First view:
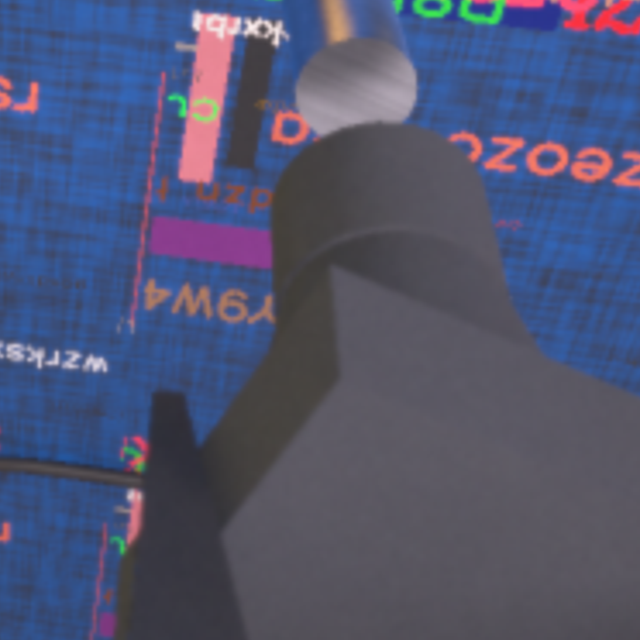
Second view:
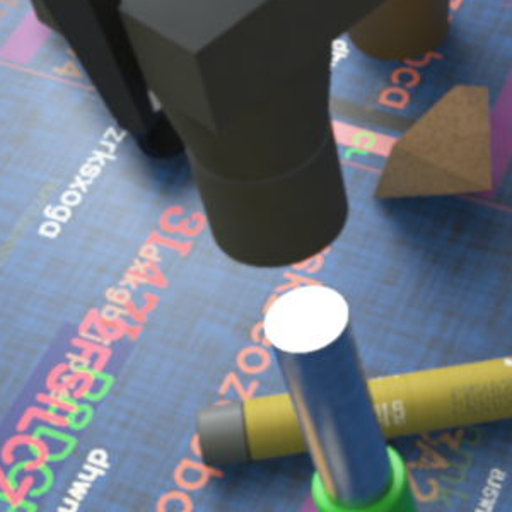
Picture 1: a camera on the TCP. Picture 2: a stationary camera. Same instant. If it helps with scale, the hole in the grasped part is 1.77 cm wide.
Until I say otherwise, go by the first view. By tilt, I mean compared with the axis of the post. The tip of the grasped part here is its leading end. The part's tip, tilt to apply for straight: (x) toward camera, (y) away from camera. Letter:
y

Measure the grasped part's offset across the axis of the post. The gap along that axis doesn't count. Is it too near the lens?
No

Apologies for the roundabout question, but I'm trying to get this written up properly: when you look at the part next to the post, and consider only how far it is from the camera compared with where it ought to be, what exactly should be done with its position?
Move it closer to the camera

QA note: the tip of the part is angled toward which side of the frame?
Right
